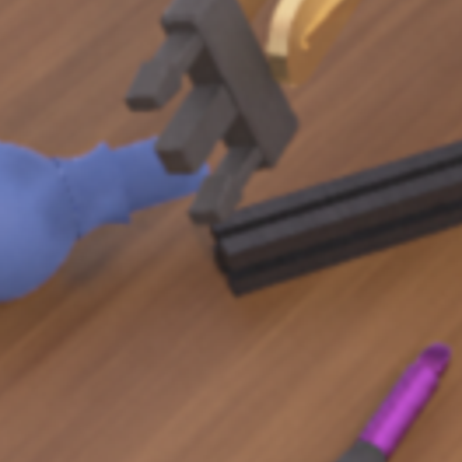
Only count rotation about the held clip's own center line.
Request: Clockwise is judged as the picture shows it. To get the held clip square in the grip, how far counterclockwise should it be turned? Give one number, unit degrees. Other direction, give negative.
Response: -17

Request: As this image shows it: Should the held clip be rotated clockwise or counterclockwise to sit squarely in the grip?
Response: clockwise
